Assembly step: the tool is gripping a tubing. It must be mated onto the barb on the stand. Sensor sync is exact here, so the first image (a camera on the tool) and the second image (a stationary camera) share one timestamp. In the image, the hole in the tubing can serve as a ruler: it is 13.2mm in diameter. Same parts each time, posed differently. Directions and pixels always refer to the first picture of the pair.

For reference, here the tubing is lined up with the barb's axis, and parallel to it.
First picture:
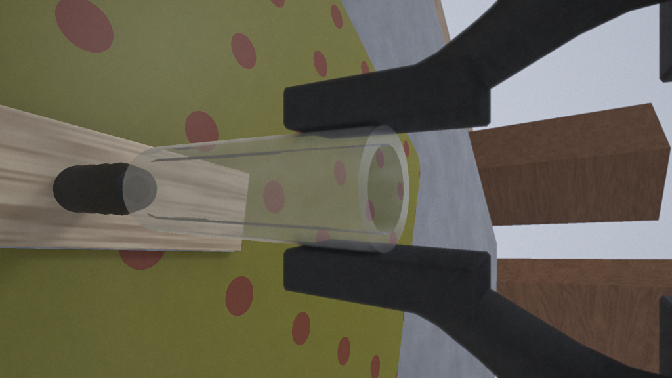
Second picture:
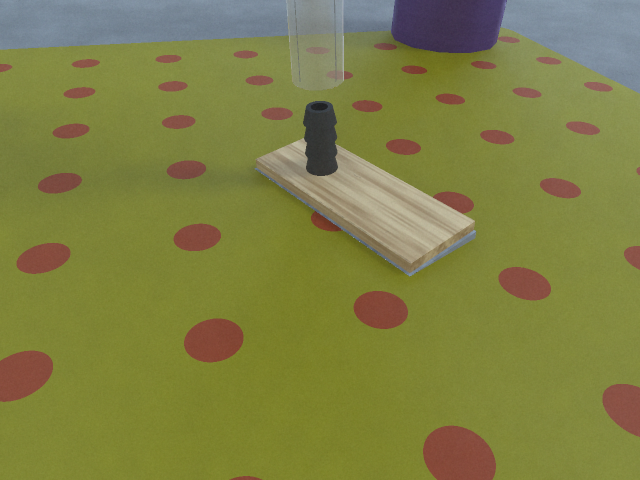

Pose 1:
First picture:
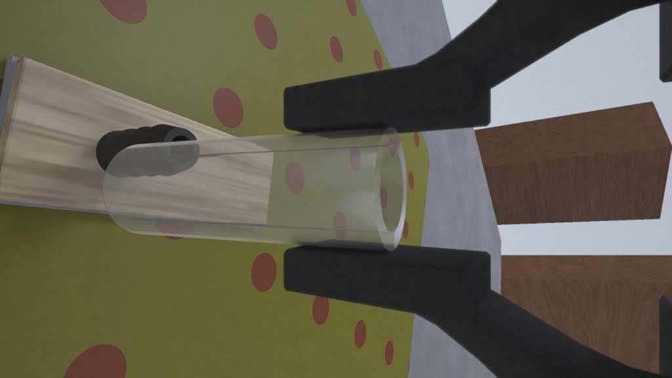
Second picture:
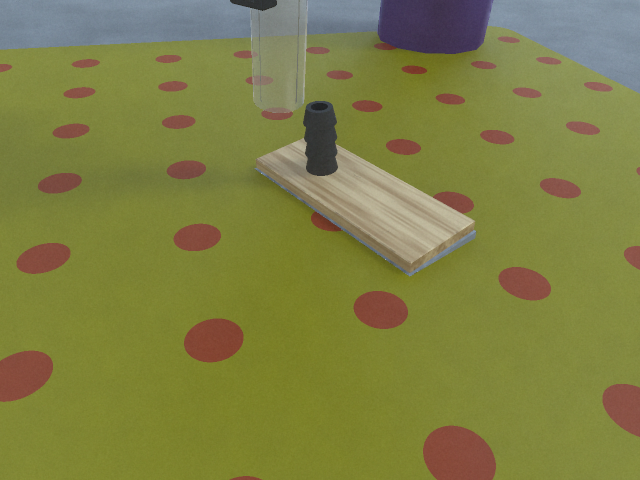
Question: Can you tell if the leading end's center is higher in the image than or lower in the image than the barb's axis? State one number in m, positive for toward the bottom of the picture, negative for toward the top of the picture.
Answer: +0.0085
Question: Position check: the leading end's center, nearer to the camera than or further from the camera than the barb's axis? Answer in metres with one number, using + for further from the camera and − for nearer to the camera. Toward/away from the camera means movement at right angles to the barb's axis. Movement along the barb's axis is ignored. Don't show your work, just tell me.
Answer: -0.0120
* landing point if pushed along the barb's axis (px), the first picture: (136, 189)
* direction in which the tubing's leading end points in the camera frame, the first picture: [-0.92, 0.00, 0.40]

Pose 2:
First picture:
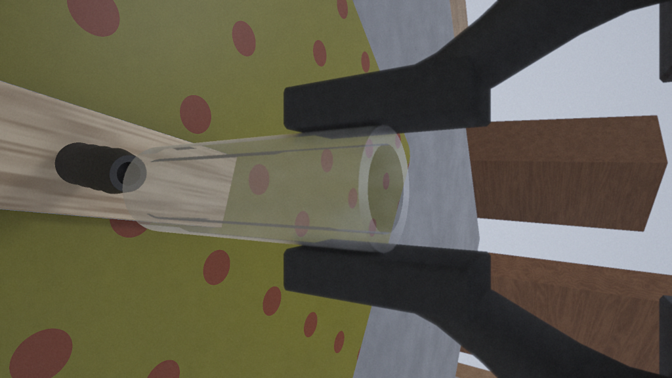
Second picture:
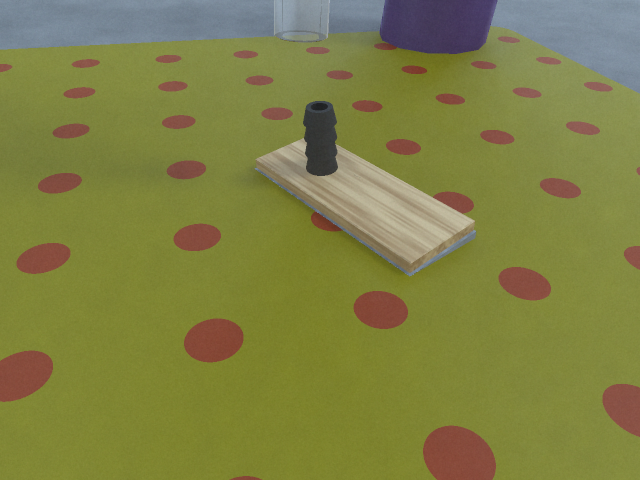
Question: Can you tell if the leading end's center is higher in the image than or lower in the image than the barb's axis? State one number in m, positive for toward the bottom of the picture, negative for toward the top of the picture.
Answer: +0.0018
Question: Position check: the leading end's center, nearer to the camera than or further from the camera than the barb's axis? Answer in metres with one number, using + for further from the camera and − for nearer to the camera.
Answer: -0.0062
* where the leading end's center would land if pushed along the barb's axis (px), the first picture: (103, 175)
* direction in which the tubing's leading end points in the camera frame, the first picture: [-0.86, 0.00, 0.51]

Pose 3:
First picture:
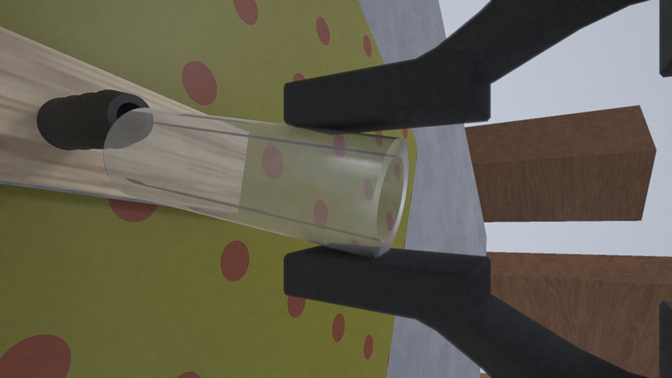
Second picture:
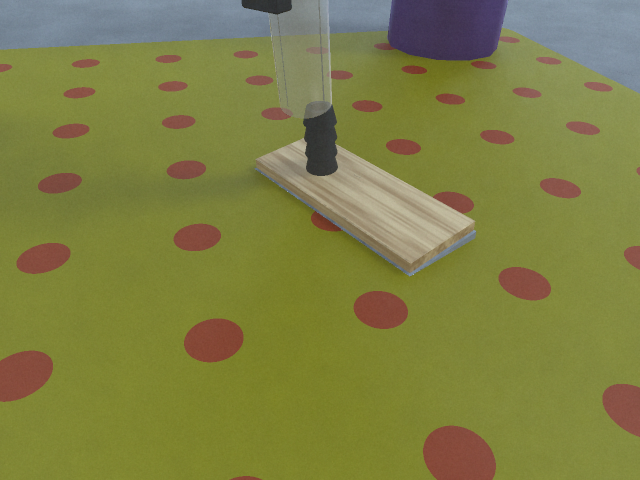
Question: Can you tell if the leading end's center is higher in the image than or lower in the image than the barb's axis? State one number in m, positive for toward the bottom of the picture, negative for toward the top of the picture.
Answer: +0.0075
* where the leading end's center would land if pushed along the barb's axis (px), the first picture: (133, 153)
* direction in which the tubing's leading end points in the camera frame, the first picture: [-0.90, -0.17, 0.39]
